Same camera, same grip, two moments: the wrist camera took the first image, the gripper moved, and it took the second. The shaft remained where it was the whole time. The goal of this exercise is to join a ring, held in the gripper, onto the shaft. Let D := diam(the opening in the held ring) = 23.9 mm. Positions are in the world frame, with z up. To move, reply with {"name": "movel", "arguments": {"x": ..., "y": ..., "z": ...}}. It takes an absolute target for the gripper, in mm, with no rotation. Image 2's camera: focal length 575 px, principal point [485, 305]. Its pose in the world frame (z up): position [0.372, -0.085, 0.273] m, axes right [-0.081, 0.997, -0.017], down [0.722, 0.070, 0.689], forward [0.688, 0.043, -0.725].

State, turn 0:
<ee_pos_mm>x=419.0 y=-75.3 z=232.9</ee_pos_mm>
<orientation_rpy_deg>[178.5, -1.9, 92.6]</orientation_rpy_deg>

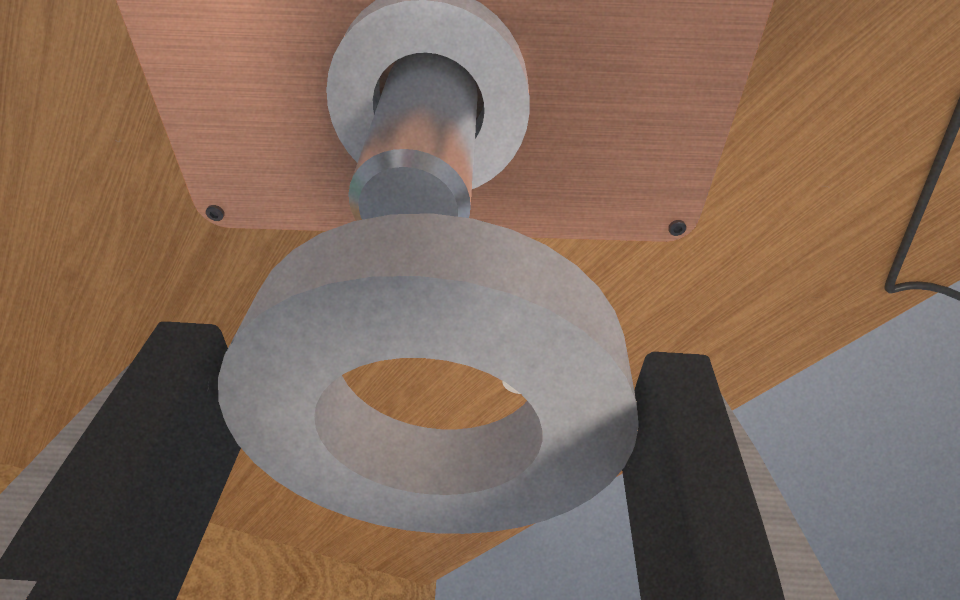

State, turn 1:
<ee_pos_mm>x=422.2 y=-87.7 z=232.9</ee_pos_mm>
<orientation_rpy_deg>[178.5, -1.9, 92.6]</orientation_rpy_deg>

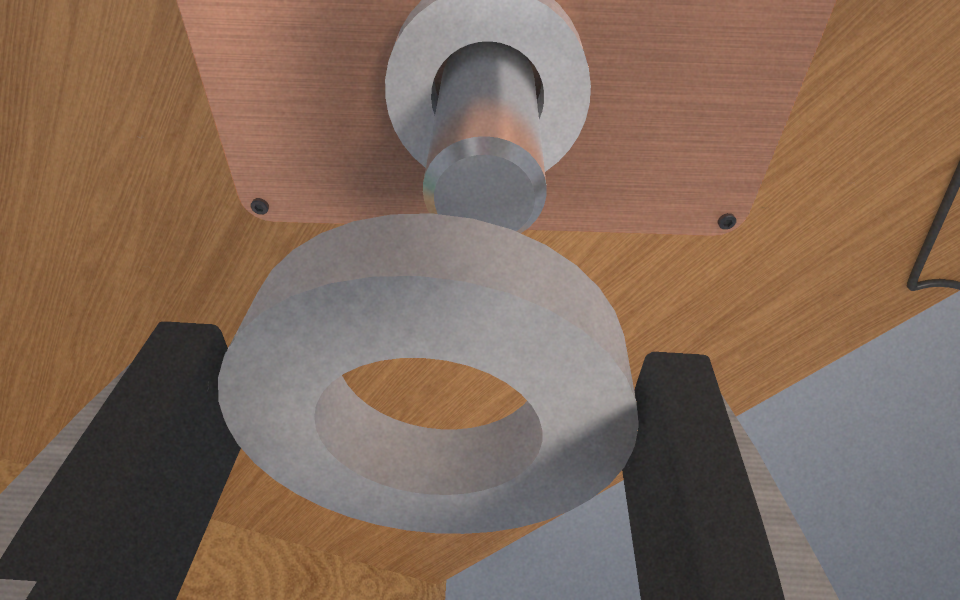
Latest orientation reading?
[178.5, -1.9, 92.6]

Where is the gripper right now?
x=422.2 y=-87.7 z=232.9

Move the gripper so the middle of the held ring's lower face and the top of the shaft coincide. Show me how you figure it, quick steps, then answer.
Now at x=422.2 y=-87.7 z=232.9
Move by x=0.0 y=4.7 z=-36.1
x: 422.2 + 0.0 = 422.2
y: -87.7 + 4.7 = -83.0
z: 232.9 - 36.1 = 196.8
Final answer: {"name": "movel", "arguments": {"x": 422.2, "y": -83.0, "z": 196.8}}
